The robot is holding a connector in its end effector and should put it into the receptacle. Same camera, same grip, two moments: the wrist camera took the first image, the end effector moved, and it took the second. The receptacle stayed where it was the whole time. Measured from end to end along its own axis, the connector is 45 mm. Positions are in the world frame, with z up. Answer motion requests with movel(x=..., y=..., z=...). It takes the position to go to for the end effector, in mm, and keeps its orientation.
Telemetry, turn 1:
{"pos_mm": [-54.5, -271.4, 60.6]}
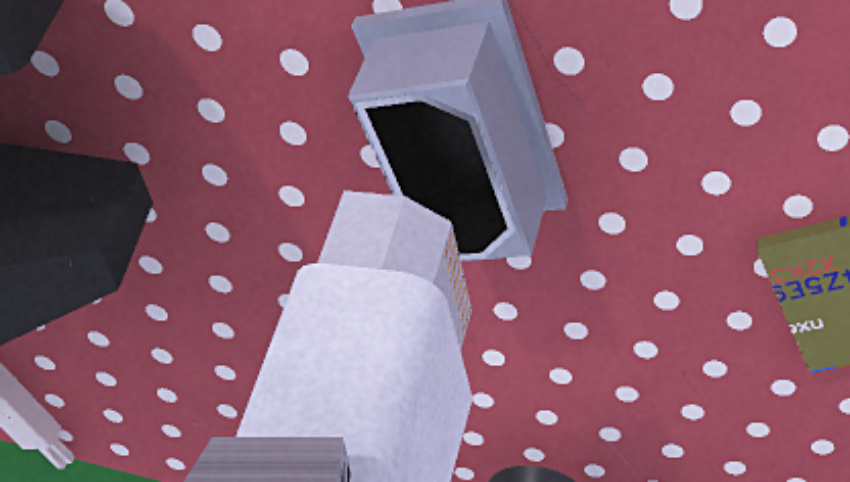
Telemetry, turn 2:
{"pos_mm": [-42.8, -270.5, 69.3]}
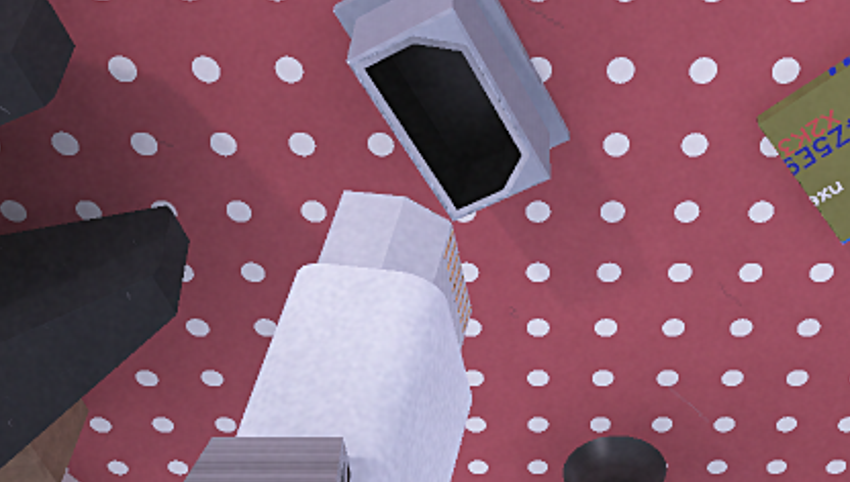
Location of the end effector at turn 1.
[-54.5, -271.4, 60.6]
